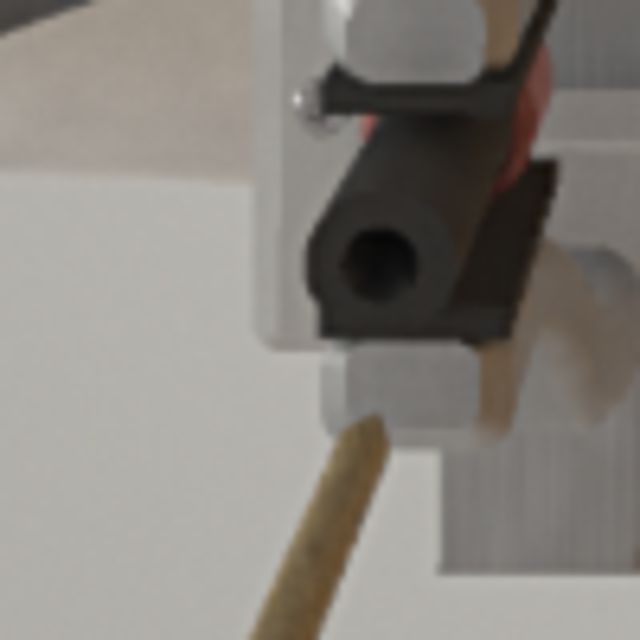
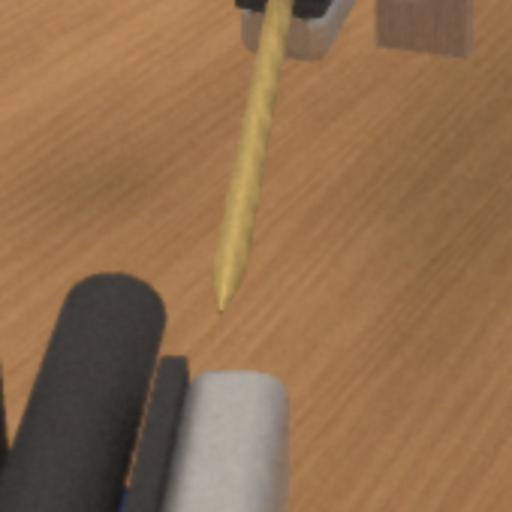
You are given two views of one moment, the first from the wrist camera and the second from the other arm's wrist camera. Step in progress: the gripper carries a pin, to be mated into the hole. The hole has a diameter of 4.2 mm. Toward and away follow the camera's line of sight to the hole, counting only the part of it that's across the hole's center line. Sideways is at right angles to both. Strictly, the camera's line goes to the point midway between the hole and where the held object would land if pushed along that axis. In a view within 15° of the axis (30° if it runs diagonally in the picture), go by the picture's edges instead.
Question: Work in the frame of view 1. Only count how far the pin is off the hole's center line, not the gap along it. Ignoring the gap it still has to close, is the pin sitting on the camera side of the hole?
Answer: No
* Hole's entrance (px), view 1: (379, 265)
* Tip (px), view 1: (376, 417)
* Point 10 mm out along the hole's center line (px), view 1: (348, 329)
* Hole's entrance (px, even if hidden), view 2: (114, 315)
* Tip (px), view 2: (220, 312)
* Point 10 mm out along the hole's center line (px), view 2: (139, 230)
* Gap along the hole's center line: 0.2 mm
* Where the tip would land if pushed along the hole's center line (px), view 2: (220, 313)
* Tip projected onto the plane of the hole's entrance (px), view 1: (377, 415)
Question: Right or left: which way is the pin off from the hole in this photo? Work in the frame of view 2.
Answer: It's off to the right.
